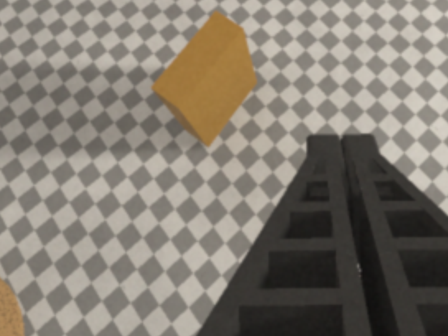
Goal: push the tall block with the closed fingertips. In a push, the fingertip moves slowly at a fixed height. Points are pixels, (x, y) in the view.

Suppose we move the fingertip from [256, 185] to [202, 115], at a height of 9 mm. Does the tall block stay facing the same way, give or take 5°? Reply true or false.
false

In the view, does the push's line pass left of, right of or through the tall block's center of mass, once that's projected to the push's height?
Left of it

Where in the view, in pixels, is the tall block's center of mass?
[211, 84]

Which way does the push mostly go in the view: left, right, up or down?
up
